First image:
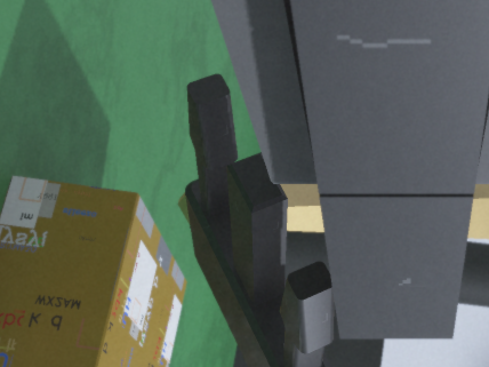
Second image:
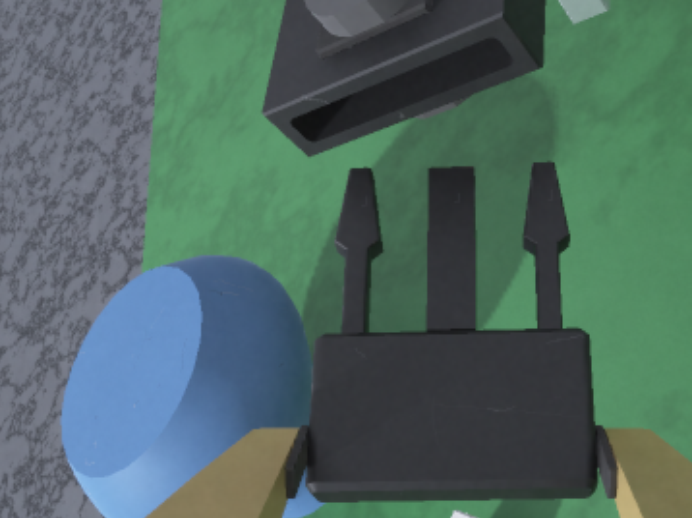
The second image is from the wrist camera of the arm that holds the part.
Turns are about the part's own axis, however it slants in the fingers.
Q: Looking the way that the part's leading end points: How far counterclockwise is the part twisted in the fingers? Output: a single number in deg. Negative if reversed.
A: 3

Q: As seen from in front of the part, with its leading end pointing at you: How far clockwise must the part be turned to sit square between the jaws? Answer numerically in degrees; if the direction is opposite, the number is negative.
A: -3
